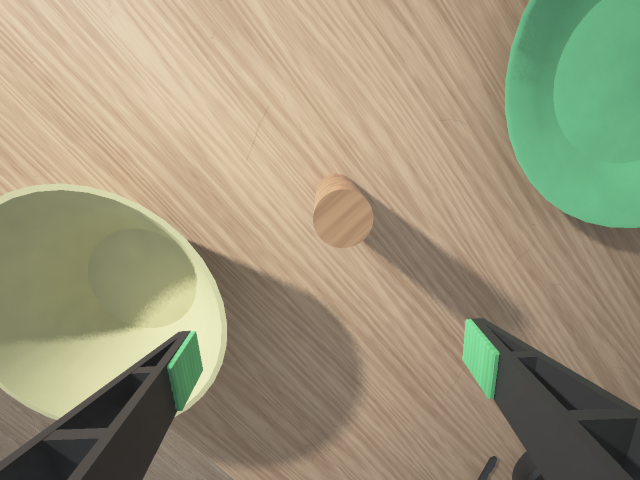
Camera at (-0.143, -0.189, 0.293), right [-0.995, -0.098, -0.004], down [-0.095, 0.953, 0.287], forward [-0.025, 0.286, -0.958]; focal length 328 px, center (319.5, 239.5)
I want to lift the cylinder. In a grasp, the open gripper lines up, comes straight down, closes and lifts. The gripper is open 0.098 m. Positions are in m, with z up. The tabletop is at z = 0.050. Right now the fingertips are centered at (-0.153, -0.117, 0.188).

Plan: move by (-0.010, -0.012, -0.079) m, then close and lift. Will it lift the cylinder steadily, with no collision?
No.

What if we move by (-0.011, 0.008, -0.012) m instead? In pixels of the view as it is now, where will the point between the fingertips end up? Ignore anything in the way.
(354, 345)

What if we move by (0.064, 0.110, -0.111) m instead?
(230, 374)

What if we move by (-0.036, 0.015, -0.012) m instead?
(411, 367)

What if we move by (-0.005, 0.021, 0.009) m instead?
(339, 411)

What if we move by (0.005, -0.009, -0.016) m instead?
(319, 301)

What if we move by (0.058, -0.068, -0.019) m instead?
(189, 137)

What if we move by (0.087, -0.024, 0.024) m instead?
(26, 294)

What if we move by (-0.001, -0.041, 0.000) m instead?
(345, 238)
